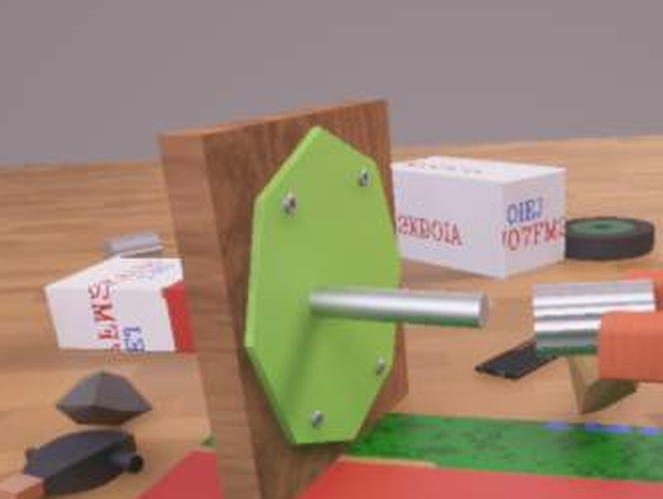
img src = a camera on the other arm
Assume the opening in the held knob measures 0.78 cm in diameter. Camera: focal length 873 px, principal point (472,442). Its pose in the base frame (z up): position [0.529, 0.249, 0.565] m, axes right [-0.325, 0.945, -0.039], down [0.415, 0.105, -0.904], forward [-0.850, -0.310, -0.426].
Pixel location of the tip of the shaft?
(483,311)

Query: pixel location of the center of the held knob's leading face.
(535,321)

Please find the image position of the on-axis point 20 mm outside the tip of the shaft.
(574,317)

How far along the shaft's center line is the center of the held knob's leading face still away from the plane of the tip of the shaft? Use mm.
13 mm

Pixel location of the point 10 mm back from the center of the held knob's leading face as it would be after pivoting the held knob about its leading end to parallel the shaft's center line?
(582,324)

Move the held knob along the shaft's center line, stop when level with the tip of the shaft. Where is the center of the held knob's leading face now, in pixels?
(476,317)

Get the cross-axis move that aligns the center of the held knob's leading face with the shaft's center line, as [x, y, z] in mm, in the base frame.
[-5.1, 0.0, -0.2]

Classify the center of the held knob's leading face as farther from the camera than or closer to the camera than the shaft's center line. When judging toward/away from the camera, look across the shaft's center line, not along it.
Closer

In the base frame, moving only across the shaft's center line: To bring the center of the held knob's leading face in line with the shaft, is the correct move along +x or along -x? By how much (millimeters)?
-x, 5 mm

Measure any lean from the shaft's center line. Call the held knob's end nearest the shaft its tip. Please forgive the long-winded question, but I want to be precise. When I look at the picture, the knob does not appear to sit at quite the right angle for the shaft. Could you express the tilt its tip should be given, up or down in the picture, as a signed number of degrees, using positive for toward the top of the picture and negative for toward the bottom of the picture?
+6.3°

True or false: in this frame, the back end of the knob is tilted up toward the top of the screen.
True

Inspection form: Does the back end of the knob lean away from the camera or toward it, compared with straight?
The back end leans 13.8° away from the camera.

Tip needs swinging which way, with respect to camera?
Away from the camera.

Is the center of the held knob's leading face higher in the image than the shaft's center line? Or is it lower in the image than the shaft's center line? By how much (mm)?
Lower, 1 mm
